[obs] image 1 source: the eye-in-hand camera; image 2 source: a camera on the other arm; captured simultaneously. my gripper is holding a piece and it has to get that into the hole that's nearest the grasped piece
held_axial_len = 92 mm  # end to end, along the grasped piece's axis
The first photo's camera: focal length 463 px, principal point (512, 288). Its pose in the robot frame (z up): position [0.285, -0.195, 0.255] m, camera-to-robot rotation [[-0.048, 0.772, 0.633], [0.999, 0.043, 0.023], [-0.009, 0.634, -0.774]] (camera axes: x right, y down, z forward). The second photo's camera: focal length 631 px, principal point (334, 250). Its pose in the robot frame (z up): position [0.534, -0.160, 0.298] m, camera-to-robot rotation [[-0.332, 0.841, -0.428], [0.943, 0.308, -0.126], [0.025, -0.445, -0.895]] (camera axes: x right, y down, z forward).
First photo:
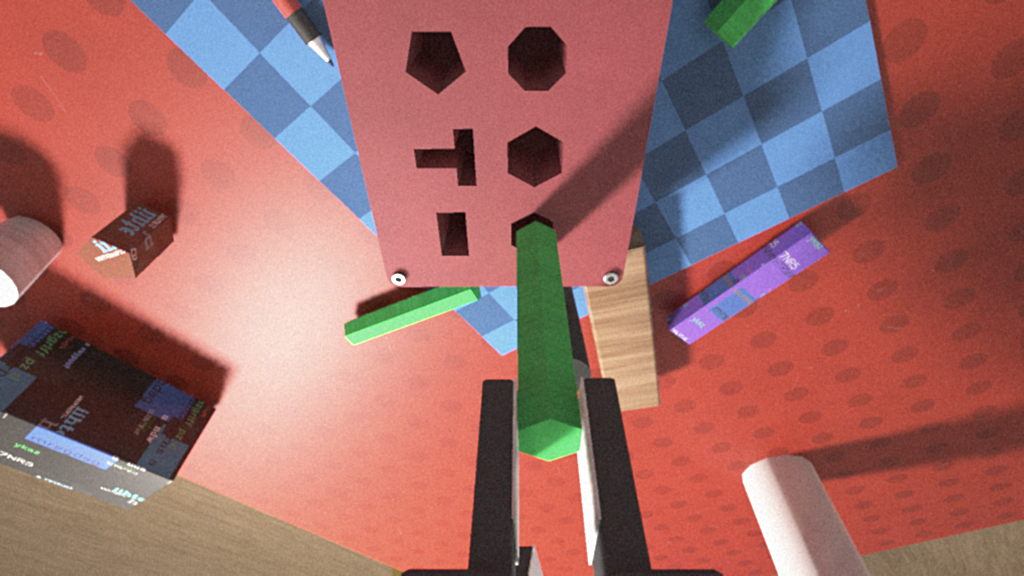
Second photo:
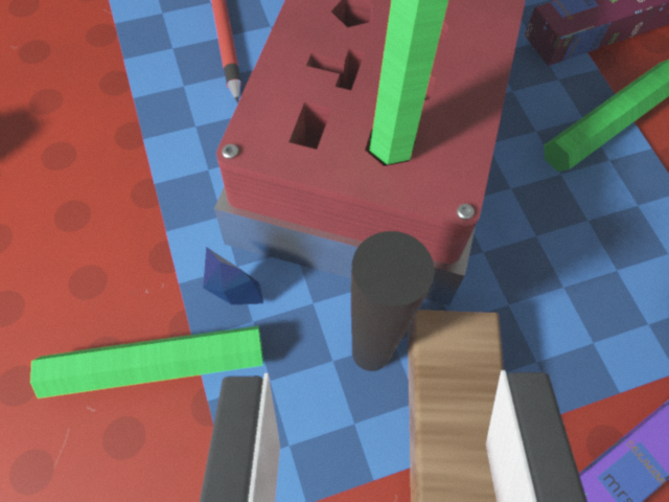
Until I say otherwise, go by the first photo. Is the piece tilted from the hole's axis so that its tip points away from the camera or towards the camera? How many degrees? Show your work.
If it were straight, the piece would be seen about 34° from end-on
It's seen about 33° from end-on
Its rear end leans 34 - 33 = 1° towards the camera, so its tip points away from the camera
Final answer: away, 1 deg
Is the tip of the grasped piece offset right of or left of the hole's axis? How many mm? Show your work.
Tip at (535, 240), hole at (533, 234)
Gap along the axis ≈ 2.1 mm
Pushed straight in, it lands at (535, 237)
Its miss has a component of 2.2 px right
Scale that way ≈ 2.46 px/mm
Offset = 2.2 / 2.46 = 0.9 mm
Final answer: right, 0.9 mm
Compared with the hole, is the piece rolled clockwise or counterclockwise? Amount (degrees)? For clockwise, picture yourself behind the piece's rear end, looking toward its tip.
counterclockwise, 2 deg
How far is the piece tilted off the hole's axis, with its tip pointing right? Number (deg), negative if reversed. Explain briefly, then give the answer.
Tip at (535, 240)
50 mm back along its center line: (541, 325)
If it were straight, that would be at (540, 327)
The difference has a component of 1.1 px right
At about 3.13 px/mm, that's 1.1 / 3.13 = 0.4 mm
Its rear end leans asin(0.4 / 50) = 0° that way
Final answer: 0
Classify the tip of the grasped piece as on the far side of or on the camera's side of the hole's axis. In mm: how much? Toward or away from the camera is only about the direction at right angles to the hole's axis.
far side, 1.6 mm
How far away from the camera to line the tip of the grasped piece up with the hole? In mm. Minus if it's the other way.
-1.6
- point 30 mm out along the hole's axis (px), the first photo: (535, 280)
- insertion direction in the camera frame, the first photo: [0.01, -0.63, 0.77]
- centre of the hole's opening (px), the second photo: (390, 145)
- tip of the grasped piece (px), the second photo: (392, 145)
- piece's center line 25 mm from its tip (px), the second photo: (400, 102)
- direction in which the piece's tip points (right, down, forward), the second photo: [-0.04, 0.46, 0.89]
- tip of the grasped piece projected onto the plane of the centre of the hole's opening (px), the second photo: (391, 148)
